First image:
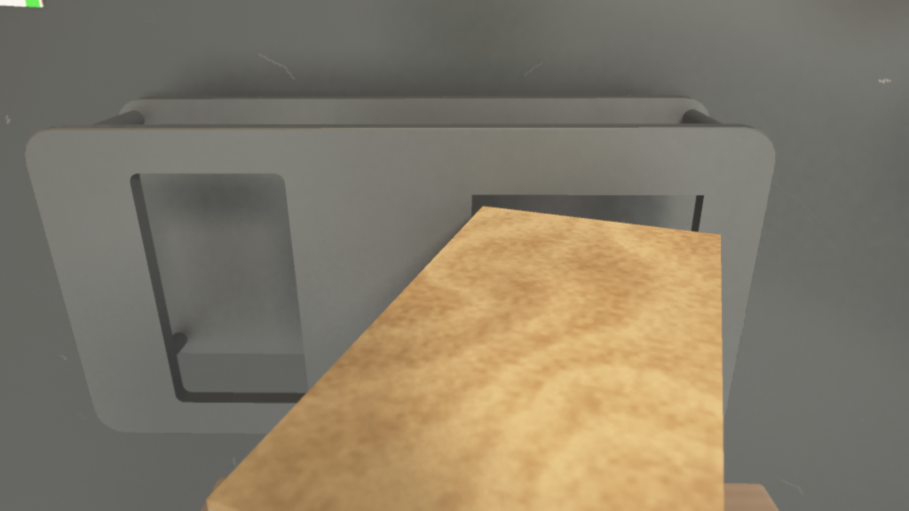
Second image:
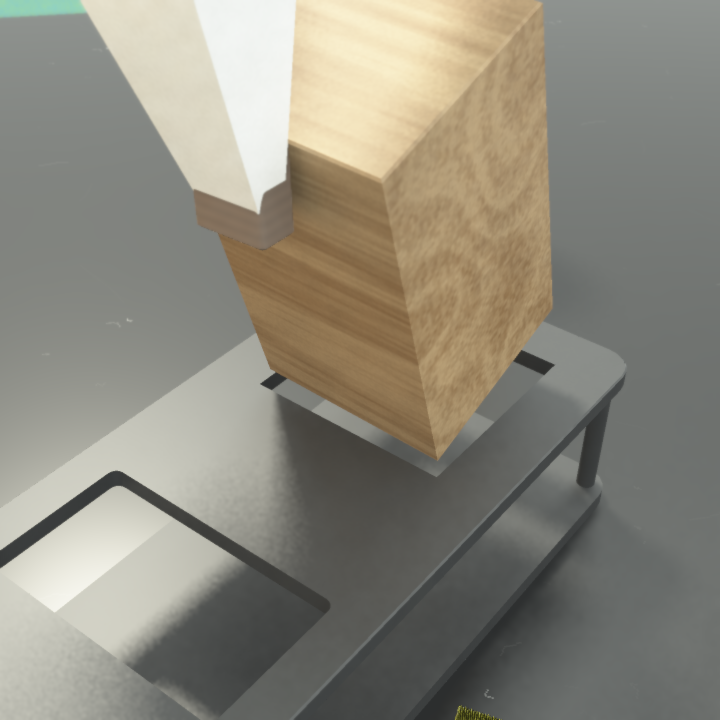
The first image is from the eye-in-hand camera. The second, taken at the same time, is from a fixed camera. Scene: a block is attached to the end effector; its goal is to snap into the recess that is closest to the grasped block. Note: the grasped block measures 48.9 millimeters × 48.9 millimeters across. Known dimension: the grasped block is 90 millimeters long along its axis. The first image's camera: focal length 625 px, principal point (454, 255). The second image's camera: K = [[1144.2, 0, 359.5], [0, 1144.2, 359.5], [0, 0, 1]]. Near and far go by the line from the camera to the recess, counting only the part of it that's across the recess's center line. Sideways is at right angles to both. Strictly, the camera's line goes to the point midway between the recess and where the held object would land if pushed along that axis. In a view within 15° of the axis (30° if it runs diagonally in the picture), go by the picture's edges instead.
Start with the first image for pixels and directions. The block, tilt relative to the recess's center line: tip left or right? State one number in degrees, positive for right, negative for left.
19
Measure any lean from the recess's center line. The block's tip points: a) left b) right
b
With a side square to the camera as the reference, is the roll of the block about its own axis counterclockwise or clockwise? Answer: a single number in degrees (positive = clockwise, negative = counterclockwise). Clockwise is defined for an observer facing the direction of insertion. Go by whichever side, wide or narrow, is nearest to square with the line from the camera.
-12
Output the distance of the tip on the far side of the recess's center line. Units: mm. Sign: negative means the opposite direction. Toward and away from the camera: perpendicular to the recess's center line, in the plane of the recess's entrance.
0
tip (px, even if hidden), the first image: (585, 319)
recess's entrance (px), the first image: (579, 298)
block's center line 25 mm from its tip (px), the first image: (562, 383)
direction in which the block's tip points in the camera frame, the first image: [0.35, -0.40, 0.84]
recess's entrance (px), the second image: (409, 374)
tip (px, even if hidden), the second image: (410, 340)
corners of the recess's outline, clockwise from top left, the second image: (259, 384), (387, 290), (555, 364), (436, 477)
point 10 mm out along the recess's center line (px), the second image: (411, 341)
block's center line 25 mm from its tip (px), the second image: (397, 274)
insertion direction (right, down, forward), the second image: [-0.02, 0.79, 0.61]
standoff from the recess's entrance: 11 mm
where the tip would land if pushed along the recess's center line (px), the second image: (409, 374)
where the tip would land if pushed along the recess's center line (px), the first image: (578, 298)
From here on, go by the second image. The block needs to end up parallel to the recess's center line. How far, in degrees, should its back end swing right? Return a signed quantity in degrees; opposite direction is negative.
9
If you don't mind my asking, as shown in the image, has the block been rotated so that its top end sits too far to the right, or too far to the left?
Its top end sits 9° too far to the left.
